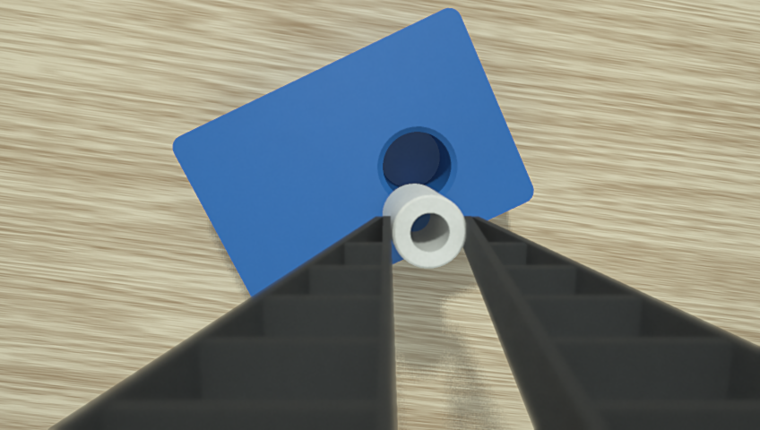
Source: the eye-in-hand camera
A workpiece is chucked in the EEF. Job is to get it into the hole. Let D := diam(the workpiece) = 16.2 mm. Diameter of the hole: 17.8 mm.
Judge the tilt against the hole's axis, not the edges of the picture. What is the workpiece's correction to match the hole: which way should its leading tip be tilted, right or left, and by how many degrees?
Right, 3 degrees
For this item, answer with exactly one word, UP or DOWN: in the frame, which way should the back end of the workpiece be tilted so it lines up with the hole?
DOWN
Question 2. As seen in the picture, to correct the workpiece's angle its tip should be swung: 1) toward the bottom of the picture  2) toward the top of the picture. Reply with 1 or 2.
2
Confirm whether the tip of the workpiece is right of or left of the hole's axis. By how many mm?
left, 0.9 mm
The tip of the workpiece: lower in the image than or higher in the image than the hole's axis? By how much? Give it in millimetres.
lower, 12.4 mm
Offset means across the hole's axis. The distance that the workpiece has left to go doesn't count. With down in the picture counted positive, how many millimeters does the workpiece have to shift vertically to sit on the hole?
-12.4 mm
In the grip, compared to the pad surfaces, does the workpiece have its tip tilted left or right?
left
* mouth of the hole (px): (417, 166)
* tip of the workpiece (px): (413, 215)
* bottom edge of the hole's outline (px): (417, 201)
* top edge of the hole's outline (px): (417, 132)
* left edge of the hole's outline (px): (383, 167)
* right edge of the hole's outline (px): (452, 166)
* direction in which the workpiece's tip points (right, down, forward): [-0.09, -0.15, 0.99]
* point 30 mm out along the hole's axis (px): (431, 182)
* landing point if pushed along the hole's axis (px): (413, 214)
